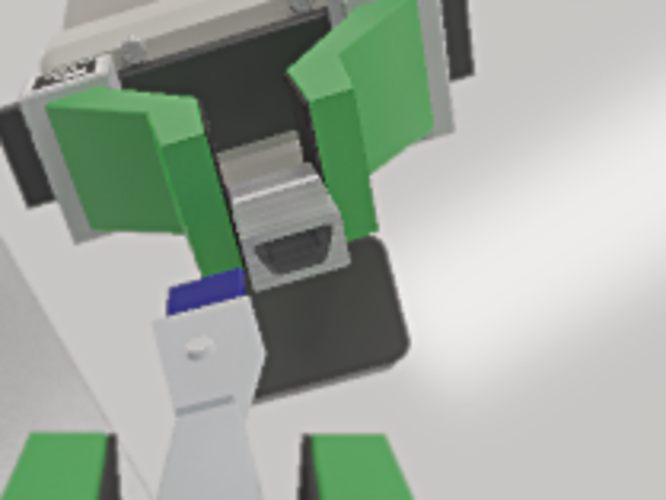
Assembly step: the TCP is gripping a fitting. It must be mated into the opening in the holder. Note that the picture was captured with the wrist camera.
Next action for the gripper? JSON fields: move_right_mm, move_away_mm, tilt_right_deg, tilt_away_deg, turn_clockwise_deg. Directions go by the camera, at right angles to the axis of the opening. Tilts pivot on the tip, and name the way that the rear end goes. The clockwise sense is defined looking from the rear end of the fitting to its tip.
{"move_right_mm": 12.4, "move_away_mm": -1.6, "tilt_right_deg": 4, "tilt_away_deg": 0, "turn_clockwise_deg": 1}
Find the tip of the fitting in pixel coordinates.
(209, 291)
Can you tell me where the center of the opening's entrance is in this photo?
(296, 252)
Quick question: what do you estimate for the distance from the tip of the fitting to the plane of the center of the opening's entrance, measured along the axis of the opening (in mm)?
0.5
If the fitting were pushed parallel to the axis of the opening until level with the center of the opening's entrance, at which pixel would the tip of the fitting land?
(208, 290)
